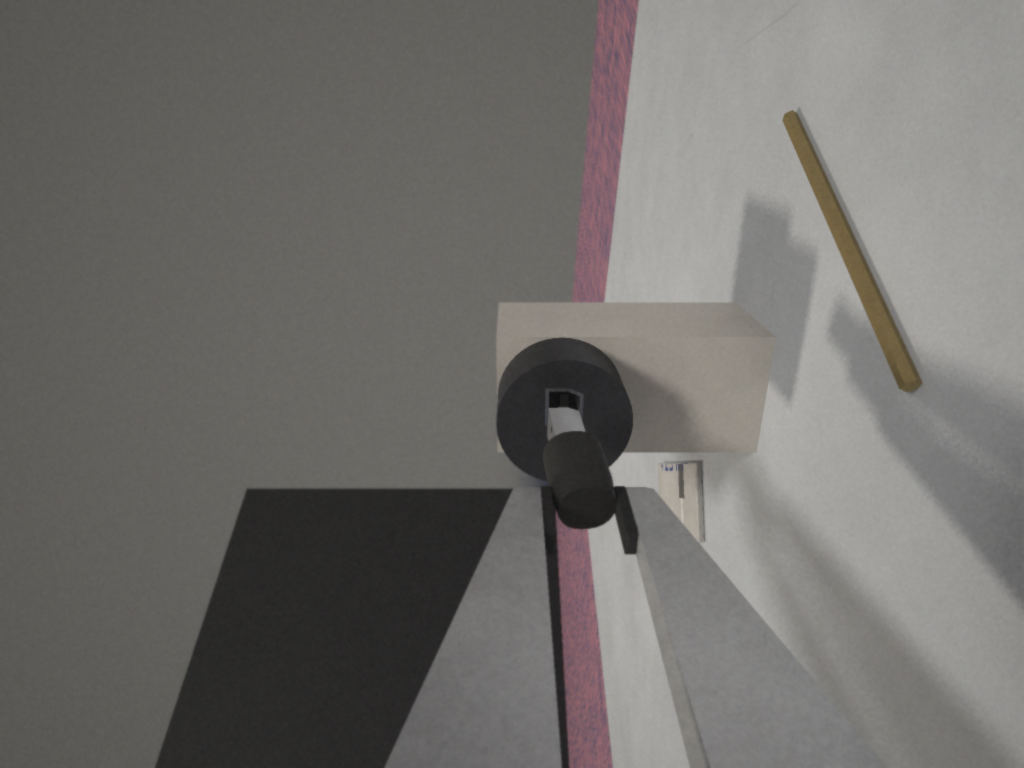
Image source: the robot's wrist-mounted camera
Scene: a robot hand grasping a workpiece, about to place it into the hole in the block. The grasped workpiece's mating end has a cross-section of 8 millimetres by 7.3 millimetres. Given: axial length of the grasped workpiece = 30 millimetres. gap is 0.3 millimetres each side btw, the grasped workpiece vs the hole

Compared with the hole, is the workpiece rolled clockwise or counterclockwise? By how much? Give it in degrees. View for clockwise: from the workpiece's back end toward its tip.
0.0°
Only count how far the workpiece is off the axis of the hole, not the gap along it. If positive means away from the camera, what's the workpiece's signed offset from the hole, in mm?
-1.9 mm
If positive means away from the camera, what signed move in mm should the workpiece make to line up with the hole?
+1.9 mm
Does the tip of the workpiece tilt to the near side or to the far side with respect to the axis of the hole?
near side
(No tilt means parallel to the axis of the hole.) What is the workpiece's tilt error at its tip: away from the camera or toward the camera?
The tip is off by 10.5° toward the camera.
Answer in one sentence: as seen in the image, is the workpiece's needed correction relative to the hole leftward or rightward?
Its needed correction is rightward.
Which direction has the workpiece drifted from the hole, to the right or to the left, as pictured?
It has drifted to the left.
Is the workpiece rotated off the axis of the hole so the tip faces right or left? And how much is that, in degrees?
left, 3.7°
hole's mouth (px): (564, 407)
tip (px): (562, 420)
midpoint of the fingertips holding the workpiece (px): (582, 495)
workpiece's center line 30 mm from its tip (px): (587, 508)
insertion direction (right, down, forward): [0.00, -0.39, 0.92]
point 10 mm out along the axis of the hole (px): (567, 424)
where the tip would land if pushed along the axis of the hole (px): (559, 401)
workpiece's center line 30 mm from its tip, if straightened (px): (574, 488)
